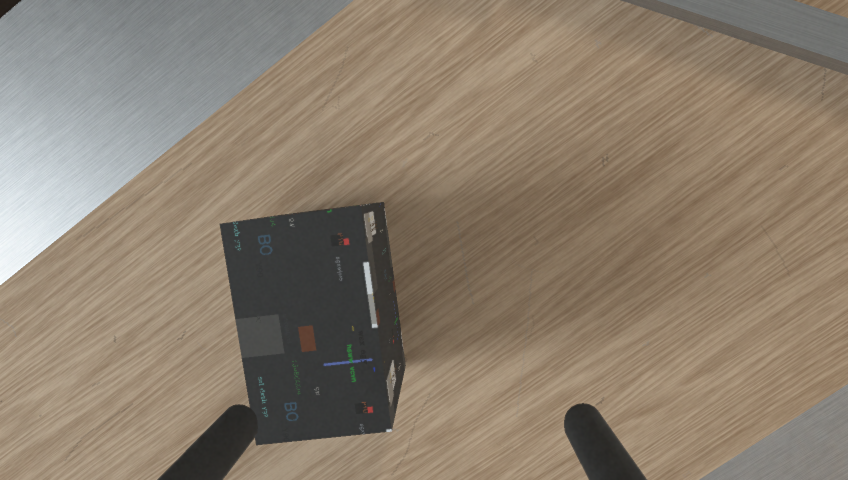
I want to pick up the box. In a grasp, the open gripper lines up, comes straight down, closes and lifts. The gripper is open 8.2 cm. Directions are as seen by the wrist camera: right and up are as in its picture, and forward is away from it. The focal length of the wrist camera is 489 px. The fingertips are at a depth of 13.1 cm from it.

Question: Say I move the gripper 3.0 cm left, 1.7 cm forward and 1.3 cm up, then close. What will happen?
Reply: The fingers miss it, and close on air.
